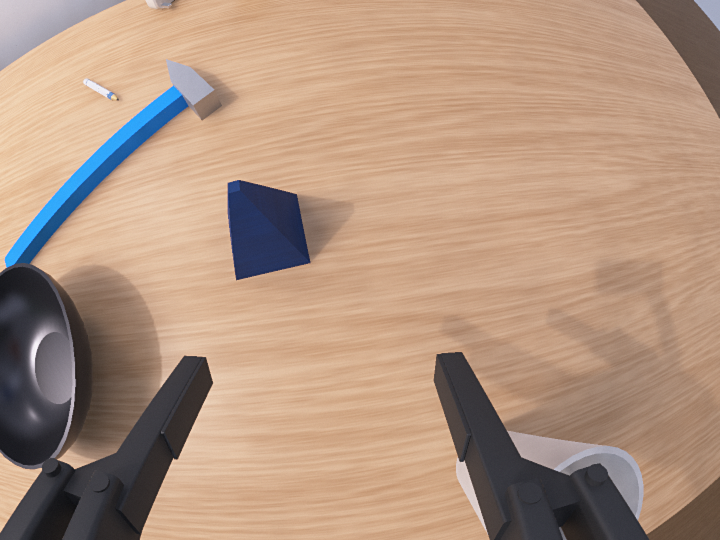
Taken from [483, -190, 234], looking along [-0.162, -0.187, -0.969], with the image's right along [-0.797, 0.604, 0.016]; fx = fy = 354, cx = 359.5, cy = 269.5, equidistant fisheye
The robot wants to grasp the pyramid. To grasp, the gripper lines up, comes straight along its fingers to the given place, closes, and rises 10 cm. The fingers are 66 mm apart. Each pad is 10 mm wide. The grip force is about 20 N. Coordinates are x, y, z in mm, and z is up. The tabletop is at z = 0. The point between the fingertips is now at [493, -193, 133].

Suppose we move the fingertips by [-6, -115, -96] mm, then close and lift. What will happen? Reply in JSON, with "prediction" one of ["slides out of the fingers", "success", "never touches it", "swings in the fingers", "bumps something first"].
{"prediction": "success"}

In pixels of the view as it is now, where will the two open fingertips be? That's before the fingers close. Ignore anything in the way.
[190, 210] and [287, 203]

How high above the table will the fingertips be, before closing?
37 mm

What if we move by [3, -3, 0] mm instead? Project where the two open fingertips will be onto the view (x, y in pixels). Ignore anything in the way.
[198, 368] and [422, 366]

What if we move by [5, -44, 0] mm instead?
[136, 265] and [327, 259]

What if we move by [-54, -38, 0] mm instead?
[285, 176] and [481, 175]

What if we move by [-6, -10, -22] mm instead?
[231, 338] and [416, 334]
